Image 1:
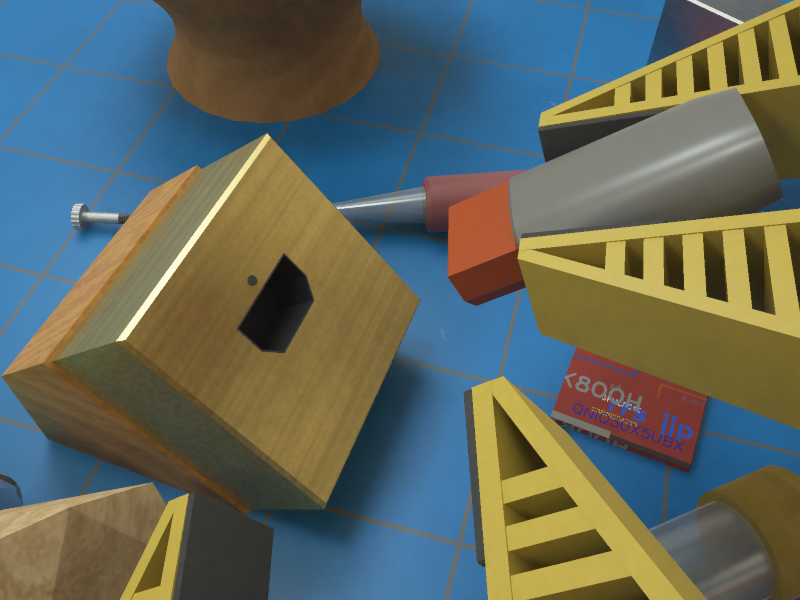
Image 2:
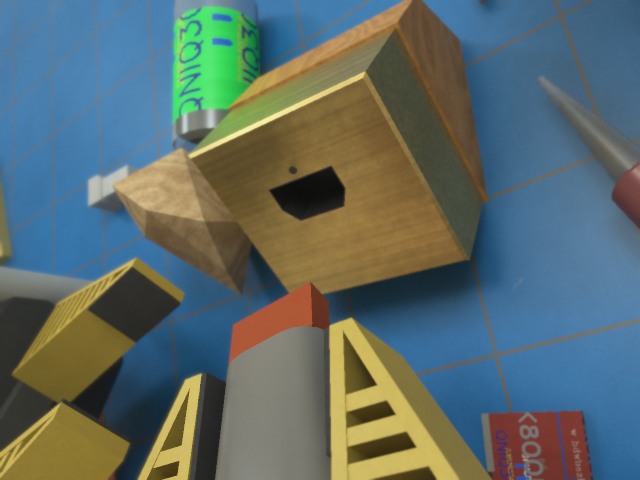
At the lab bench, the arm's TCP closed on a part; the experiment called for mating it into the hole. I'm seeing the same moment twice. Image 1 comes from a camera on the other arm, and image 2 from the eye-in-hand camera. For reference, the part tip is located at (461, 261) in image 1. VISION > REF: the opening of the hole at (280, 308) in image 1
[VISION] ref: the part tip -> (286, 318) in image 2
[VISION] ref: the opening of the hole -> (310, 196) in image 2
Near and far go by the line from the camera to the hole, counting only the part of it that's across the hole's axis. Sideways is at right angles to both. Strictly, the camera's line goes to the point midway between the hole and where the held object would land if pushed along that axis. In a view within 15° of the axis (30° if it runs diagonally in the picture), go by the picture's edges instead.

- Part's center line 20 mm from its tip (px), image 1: (574, 215)
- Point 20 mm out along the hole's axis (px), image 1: (350, 288)
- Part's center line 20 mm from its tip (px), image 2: (285, 399)
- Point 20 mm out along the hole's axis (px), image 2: (279, 246)
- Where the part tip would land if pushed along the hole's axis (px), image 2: (344, 207)
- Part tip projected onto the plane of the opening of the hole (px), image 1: (315, 302)

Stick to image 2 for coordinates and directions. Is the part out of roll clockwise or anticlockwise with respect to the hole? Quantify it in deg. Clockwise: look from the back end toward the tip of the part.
2° anticlockwise

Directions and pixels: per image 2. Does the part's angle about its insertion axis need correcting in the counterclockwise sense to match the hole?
No.

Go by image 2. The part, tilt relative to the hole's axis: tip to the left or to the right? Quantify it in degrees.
18° left

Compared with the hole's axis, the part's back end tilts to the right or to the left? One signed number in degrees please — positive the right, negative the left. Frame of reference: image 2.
+18

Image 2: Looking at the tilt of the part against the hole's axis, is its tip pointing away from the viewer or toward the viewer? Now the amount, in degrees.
13° away
